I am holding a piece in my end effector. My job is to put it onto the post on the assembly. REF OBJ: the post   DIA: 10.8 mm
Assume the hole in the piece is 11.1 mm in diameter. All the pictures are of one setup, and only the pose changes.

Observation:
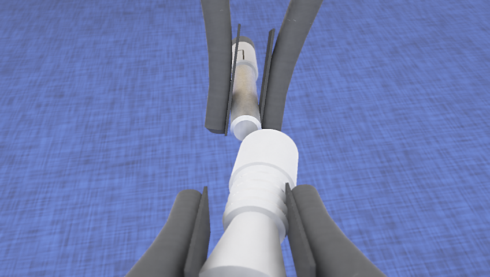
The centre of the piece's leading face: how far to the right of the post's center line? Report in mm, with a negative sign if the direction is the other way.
7.1
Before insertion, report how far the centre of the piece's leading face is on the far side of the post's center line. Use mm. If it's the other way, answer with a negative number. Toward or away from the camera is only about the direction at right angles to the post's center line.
8.5
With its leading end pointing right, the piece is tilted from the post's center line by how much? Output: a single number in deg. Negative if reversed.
10.3
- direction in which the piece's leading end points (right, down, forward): [0.16, -0.51, 0.85]

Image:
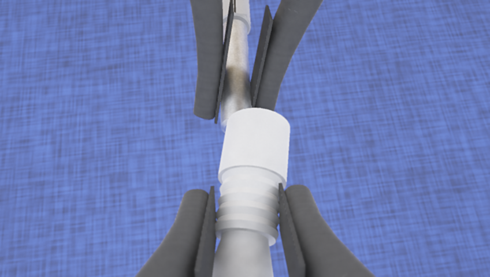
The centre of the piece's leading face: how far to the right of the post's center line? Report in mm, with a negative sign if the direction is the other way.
7.2
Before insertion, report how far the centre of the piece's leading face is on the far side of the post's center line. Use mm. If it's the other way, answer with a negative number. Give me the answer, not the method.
-3.8
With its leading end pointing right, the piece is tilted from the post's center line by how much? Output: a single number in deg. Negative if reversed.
8.7
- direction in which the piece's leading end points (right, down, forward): [0.12, -0.84, 0.52]

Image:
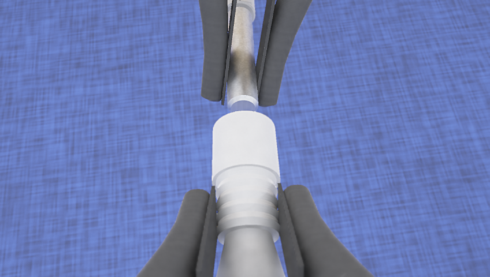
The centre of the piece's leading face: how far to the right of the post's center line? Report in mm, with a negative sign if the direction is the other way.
0.0
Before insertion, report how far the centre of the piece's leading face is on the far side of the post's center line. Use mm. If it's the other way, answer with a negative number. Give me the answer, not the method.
0.0
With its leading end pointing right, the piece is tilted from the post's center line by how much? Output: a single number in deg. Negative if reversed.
0.0
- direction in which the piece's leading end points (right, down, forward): [-0.04, -0.80, 0.60]

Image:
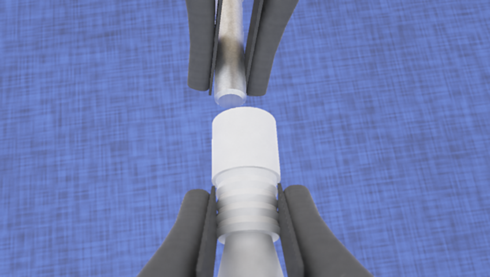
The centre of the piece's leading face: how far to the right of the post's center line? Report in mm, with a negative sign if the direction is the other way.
4.2
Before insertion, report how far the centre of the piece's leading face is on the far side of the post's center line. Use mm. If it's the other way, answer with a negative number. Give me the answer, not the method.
0.0
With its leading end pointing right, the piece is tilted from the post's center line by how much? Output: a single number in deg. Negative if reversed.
0.0
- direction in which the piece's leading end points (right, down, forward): [-0.04, -0.86, 0.50]

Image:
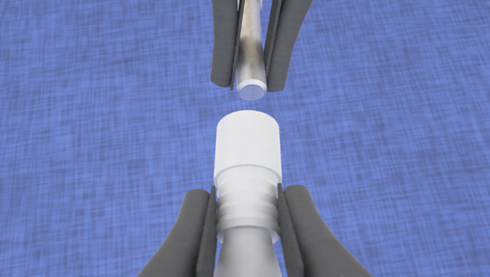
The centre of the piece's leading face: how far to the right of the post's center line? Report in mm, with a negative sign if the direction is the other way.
-2.1
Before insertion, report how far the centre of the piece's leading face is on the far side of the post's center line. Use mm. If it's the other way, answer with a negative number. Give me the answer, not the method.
0.2
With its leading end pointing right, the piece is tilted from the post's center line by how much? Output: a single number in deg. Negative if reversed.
2.4
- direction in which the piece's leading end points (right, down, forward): [0.01, -0.80, 0.59]

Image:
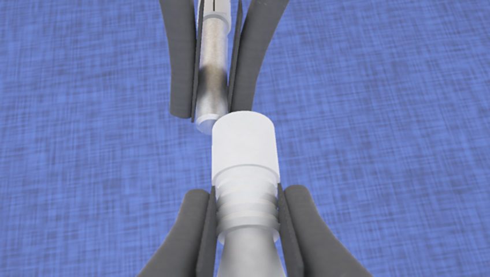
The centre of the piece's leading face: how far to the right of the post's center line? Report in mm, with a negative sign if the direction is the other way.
10.4
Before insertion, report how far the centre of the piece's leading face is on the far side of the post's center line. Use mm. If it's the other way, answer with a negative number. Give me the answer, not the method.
1.2
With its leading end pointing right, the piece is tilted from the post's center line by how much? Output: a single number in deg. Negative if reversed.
-0.4
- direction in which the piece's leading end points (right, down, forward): [-0.04, -0.79, 0.61]

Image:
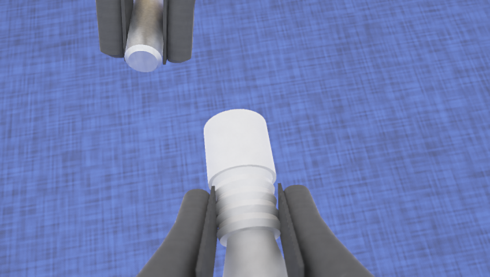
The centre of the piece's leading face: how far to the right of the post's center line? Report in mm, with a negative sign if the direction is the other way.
28.7
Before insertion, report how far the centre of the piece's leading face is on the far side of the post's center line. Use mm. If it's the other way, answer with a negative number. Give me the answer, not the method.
18.0
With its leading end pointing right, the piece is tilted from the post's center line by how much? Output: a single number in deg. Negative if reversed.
-3.6
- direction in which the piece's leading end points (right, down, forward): [-0.13, -0.82, 0.55]

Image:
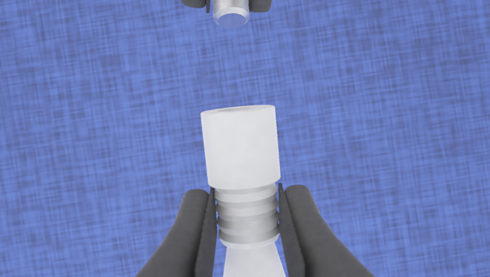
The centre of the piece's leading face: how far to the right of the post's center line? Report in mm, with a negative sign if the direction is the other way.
0.0
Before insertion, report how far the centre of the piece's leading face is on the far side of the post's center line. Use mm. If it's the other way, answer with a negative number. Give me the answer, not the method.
-1.5
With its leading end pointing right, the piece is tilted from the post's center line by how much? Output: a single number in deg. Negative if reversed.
-1.7
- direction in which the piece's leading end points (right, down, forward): [-0.09, -0.98, -0.15]
